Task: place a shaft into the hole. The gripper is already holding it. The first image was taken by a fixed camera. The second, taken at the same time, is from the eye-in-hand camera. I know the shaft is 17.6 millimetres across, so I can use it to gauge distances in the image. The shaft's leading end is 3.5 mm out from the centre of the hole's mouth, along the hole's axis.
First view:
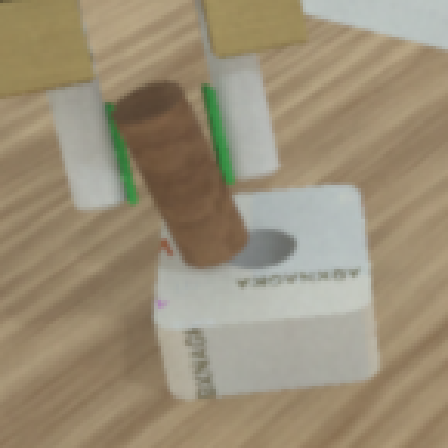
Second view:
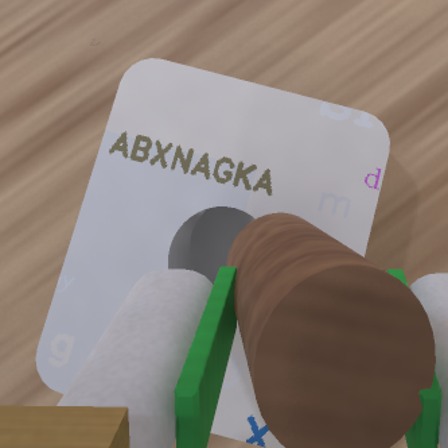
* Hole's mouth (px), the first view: (259, 248)
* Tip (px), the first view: (215, 245)
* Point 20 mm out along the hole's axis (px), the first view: (247, 179)
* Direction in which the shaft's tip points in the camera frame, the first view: [0.22, 0.72, 0.66]
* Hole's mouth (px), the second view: (220, 260)
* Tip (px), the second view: (278, 264)
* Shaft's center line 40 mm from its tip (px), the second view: (341, 353)
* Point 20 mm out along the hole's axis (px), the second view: (194, 288)
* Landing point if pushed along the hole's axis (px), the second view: (279, 260)
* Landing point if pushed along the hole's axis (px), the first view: (217, 257)
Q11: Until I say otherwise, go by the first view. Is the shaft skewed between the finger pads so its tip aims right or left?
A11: Right
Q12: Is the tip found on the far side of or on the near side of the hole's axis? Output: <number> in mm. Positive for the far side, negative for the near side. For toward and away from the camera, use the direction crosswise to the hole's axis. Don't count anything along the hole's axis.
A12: -1.4
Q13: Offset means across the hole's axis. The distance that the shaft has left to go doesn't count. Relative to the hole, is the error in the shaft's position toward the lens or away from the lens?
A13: Toward the lens
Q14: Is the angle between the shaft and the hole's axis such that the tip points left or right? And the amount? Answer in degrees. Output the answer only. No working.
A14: Right, 13 deg
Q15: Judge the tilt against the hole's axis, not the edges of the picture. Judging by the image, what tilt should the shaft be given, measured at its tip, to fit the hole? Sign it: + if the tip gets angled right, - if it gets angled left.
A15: -13°
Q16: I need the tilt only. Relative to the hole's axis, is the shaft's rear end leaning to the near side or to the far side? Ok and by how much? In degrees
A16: Near side, 1 deg
